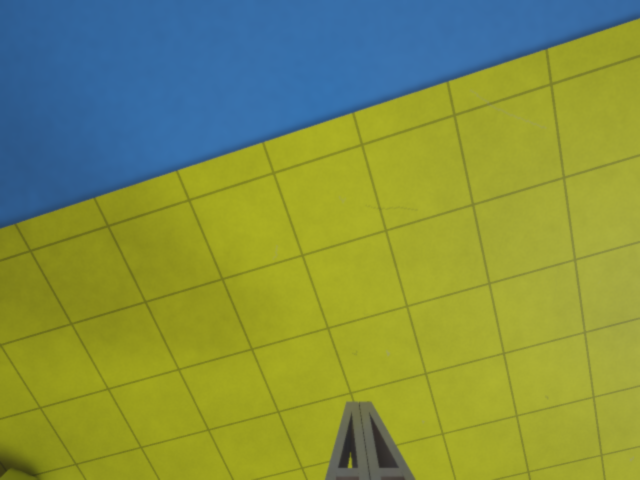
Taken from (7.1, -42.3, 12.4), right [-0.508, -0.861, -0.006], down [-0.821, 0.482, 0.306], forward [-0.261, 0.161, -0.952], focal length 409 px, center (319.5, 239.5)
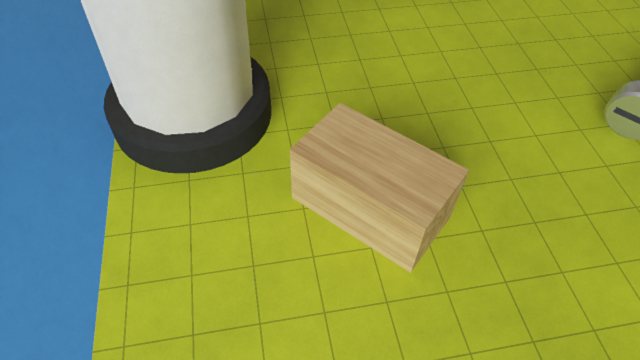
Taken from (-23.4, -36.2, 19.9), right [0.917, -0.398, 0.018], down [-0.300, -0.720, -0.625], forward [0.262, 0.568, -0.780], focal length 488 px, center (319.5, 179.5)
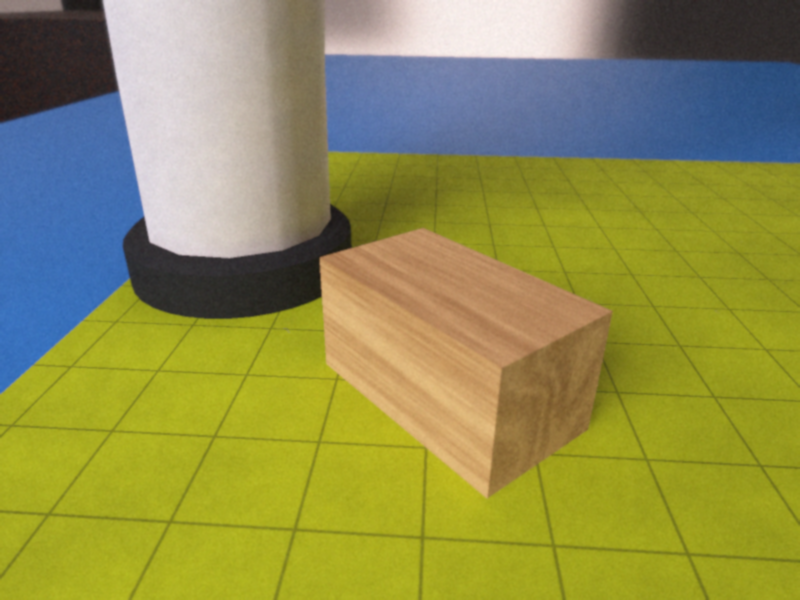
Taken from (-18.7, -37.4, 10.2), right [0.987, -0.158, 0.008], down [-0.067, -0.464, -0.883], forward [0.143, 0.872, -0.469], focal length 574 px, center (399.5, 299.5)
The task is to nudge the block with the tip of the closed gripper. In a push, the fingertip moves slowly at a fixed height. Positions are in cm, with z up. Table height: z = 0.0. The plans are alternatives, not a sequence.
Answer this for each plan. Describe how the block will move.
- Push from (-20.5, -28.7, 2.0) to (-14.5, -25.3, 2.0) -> It slides, and turns counterclockwise by about 35° (seen from above).
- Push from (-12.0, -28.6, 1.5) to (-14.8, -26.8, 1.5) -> It slides, and turns clockwise by about 15° (seen from above).
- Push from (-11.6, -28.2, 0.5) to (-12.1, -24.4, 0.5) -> It slides, and turns counterclockwise by about 35° (seen from above).
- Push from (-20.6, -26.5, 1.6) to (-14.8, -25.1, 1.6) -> It slides, and turns counterclockwise by about 30° (seen from above).
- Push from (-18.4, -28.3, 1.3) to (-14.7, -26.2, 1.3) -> It slides, and turns counterclockwise by about 30° (seen from above).
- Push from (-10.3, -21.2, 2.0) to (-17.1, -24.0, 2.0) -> It slides, and turns counterclockwise by about 50° (seen from above).
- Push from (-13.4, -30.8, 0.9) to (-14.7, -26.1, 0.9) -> It slides along with almost no turn.
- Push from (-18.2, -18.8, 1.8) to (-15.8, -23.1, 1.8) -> It slides along with almost no turn.
